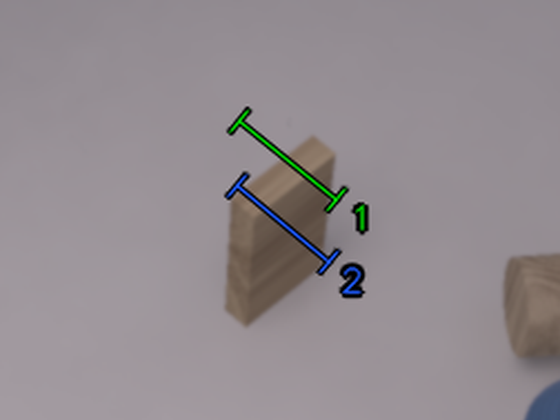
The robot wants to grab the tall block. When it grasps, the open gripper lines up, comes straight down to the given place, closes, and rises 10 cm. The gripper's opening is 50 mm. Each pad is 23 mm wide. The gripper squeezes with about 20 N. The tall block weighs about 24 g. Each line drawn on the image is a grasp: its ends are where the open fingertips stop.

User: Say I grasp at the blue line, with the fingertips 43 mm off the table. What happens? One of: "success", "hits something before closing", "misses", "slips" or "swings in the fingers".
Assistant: success
